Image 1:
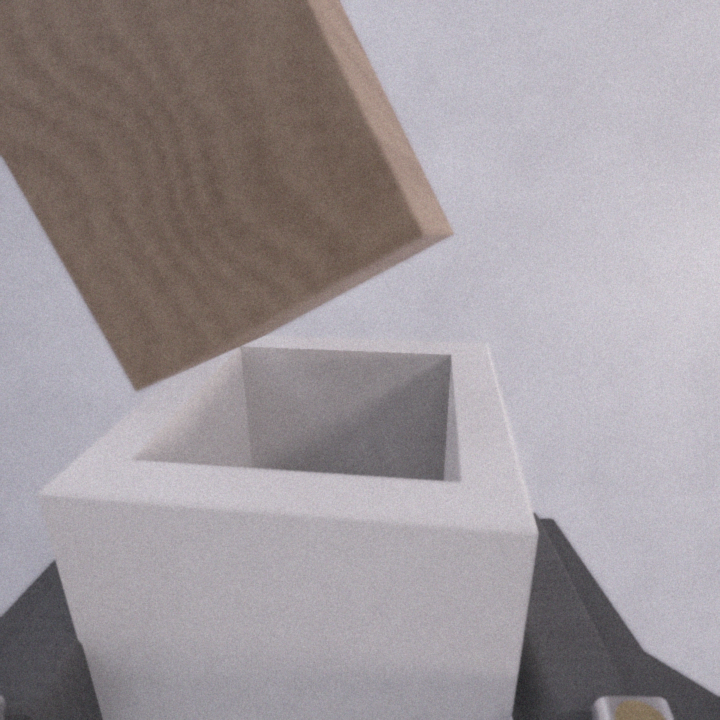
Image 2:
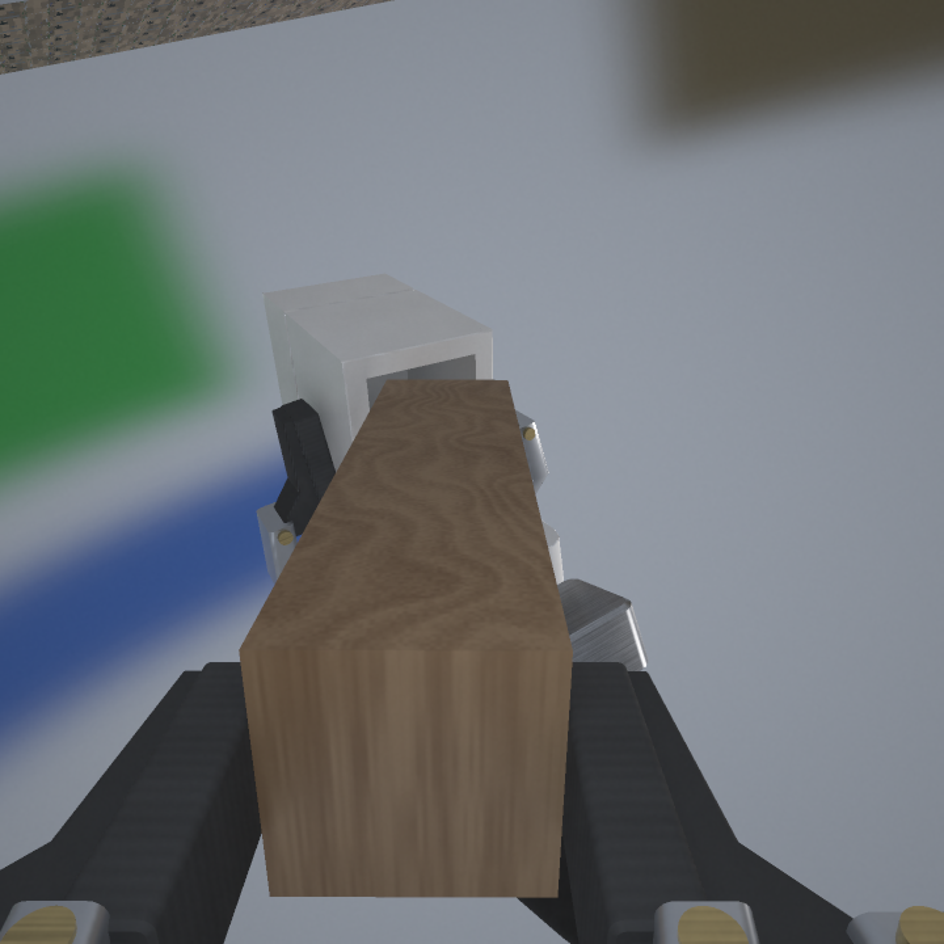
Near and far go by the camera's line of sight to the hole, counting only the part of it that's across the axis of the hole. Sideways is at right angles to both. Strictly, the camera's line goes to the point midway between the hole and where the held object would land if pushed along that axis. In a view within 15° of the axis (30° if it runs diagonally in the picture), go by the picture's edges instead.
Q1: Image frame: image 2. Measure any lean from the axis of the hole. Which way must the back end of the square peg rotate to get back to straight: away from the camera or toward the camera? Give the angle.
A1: Away from the camera, 28°
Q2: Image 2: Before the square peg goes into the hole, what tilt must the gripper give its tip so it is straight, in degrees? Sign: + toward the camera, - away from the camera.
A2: +28°
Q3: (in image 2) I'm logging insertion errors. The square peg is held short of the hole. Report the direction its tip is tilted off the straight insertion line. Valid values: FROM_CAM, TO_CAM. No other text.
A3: FROM_CAM
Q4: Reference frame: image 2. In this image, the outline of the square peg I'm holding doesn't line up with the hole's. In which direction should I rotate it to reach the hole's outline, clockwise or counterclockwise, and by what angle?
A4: Counterclockwise, 5°.
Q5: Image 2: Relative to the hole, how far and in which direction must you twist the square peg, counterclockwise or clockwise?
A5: Twist it 5° counterclockwise.
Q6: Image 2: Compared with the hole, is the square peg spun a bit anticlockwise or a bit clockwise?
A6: clockwise
